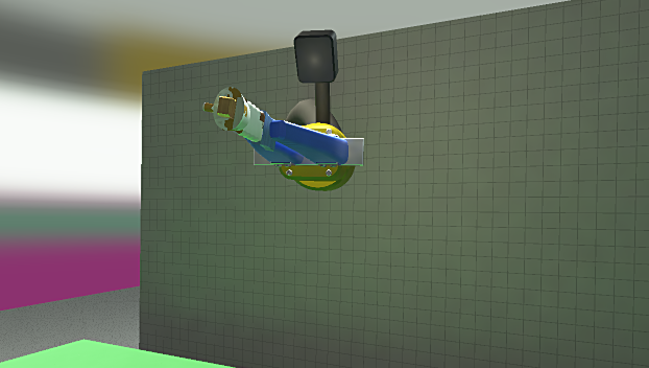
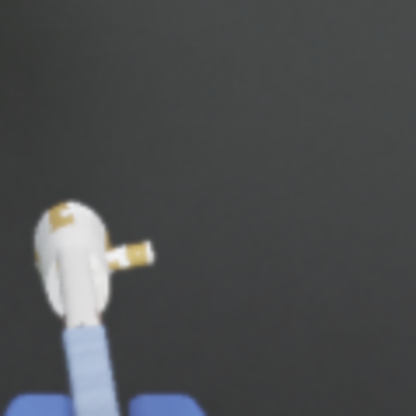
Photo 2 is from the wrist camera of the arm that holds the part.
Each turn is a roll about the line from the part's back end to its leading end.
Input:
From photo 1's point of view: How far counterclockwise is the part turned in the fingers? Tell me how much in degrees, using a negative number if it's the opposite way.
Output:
-10
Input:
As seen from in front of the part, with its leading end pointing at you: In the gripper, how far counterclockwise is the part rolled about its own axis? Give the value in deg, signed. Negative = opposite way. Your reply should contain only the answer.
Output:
-10
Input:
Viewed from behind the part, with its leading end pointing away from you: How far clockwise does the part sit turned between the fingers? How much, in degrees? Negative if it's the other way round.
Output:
-10
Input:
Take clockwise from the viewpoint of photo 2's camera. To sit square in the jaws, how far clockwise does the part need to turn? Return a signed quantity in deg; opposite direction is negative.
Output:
10
